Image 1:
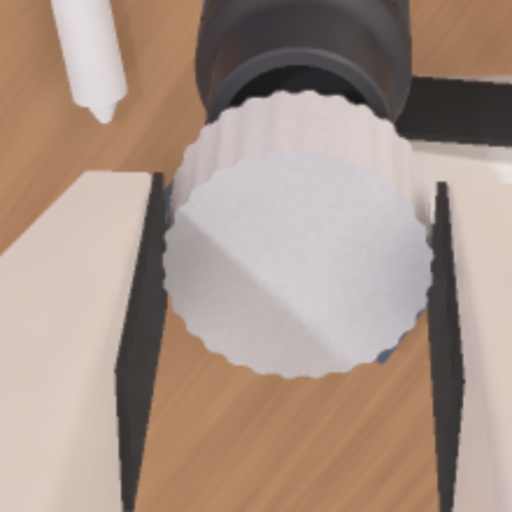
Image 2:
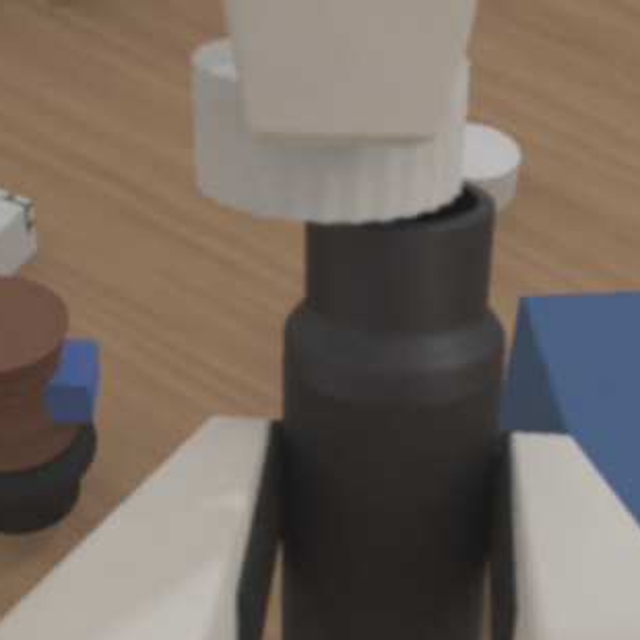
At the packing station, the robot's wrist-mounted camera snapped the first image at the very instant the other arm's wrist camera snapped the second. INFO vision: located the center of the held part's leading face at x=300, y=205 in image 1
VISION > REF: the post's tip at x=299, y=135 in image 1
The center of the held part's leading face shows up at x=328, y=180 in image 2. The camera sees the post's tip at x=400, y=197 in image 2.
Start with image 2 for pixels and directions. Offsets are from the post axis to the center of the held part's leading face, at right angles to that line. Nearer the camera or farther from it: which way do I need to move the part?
Farther from it.

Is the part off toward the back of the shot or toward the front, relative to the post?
Toward the front

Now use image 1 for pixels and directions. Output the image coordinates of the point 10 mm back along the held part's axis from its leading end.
x=297, y=259

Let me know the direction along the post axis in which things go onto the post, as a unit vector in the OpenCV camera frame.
[0.03, -0.57, 0.82]

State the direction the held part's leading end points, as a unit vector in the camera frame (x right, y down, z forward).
[0.03, -0.58, 0.82]

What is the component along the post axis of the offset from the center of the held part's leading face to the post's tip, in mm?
1.6 mm

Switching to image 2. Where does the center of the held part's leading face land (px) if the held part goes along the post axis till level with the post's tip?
x=328, y=196

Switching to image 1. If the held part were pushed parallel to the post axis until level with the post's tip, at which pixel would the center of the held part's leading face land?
x=301, y=197
